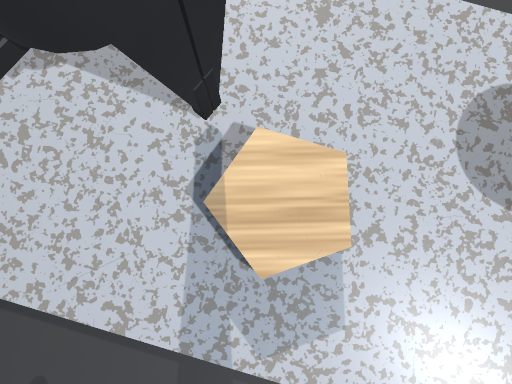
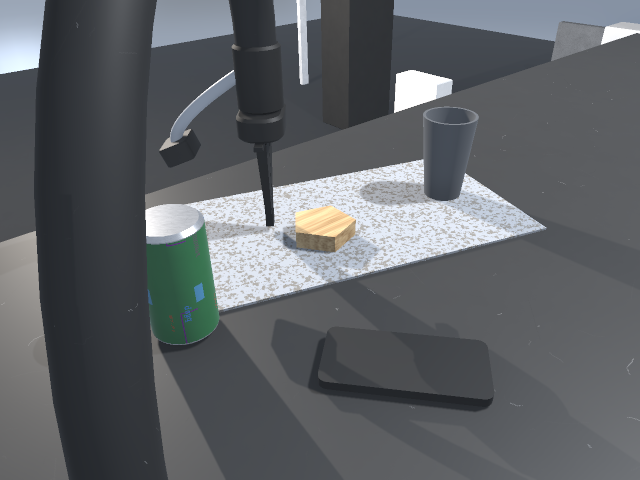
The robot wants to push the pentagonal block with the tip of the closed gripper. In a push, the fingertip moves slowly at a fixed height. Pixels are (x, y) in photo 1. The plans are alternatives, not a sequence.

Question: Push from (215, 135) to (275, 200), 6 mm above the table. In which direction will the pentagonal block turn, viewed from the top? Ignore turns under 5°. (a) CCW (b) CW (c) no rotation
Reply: c

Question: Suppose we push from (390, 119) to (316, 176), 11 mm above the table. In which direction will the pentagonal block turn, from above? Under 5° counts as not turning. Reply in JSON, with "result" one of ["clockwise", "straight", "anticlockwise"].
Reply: {"result": "straight"}

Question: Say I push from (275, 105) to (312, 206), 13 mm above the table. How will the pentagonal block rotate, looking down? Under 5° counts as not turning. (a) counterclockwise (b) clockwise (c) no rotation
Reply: b

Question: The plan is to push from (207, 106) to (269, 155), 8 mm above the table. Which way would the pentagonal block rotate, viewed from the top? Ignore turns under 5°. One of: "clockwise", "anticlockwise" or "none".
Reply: clockwise

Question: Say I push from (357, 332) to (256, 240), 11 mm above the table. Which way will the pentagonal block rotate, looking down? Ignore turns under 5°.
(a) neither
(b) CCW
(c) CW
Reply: c

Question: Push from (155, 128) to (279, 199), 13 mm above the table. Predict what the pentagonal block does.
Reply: It slides along with almost no turn.
